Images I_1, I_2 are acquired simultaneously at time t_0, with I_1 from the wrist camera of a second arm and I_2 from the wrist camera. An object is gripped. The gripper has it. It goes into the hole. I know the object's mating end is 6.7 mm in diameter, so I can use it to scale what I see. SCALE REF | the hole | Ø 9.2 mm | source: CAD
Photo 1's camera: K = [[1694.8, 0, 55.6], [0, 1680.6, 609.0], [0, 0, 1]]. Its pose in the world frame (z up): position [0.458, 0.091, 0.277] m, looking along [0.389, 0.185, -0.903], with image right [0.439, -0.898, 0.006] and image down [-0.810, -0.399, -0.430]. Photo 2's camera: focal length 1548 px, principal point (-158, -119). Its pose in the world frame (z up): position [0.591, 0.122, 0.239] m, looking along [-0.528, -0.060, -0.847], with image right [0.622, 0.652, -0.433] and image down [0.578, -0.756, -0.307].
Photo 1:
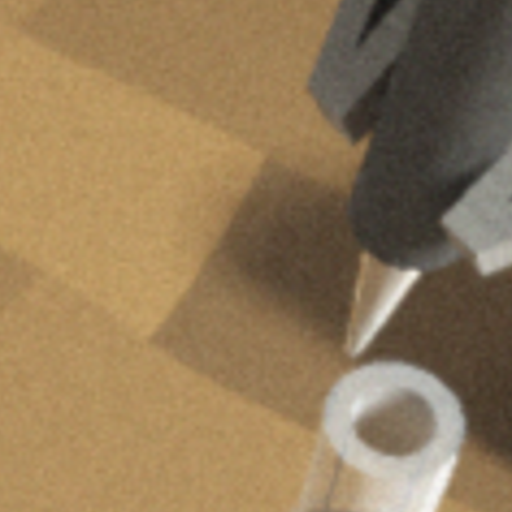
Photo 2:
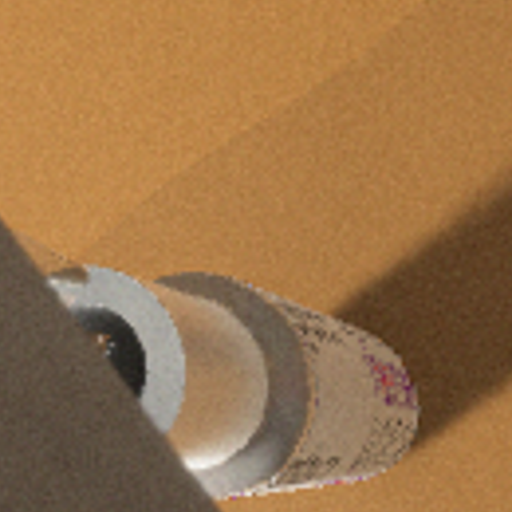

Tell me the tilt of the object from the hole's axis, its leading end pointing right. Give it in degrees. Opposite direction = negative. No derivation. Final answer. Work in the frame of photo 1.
-4
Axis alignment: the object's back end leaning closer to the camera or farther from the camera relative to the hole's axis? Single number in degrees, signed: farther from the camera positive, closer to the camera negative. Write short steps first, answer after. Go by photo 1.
If it were straight, the object would be seen about 36° from end-on
It's seen about 25° from end-on
Its back end leans 36 - 25 = 11° closer to the camera, so its leading end points farther from the camera
Final answer: -11
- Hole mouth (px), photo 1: (394, 421)
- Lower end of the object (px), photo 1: (352, 349)
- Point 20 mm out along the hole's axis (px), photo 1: (432, 312)
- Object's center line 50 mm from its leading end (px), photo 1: (468, 86)
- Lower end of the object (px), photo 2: (80, 276)
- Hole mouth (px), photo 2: (87, 367)
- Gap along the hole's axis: 11.7 mm
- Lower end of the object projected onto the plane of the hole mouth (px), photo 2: (127, 290)
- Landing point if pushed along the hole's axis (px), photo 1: (334, 410)
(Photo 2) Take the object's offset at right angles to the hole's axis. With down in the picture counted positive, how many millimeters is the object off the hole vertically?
-6.2 mm
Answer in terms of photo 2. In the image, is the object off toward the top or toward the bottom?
Top
